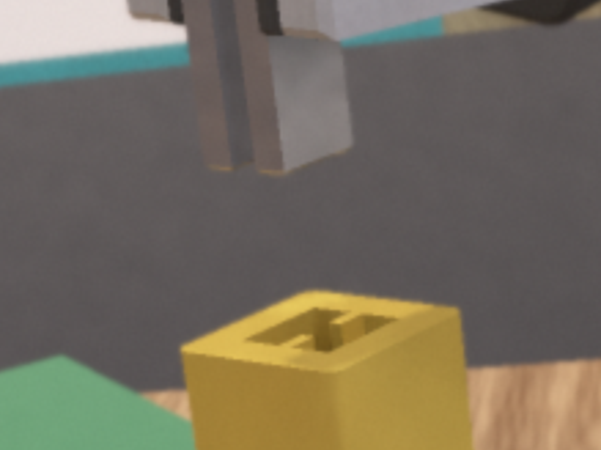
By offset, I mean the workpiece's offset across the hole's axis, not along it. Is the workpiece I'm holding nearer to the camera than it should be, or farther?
It's nearer than it should be.
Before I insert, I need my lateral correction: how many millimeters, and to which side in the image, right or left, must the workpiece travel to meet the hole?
1.5 mm, right
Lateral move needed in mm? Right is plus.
1.5 mm
